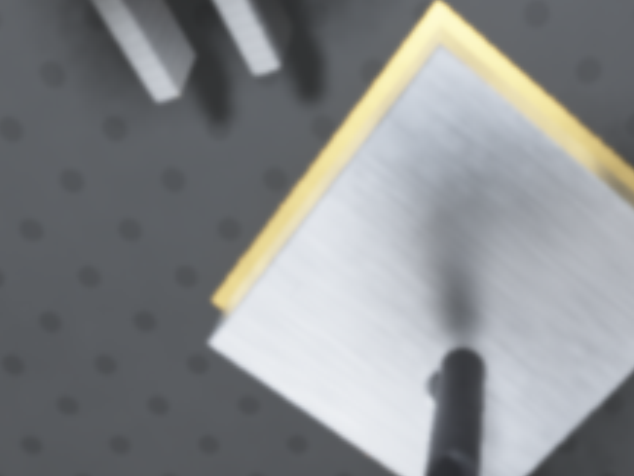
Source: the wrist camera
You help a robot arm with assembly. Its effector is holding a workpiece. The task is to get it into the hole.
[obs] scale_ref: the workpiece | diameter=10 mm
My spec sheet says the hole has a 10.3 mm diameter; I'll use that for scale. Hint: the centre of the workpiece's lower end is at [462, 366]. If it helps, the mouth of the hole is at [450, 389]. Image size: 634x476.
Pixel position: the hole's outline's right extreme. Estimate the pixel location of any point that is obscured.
[472, 389]

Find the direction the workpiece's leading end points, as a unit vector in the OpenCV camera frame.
[0.07, -0.47, 0.88]

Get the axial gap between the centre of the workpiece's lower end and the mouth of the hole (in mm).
10.5

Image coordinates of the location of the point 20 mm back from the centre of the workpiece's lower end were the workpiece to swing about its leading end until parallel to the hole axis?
[464, 410]

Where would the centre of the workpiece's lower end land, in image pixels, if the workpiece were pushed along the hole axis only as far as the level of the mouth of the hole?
[462, 346]

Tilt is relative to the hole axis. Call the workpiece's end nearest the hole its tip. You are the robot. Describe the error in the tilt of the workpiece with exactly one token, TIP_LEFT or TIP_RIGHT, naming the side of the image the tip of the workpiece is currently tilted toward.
TIP_RIGHT

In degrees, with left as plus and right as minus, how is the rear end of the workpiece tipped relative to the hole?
+3.2°

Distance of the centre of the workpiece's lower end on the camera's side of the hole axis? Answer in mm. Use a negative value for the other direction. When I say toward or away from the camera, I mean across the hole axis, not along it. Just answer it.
10.9
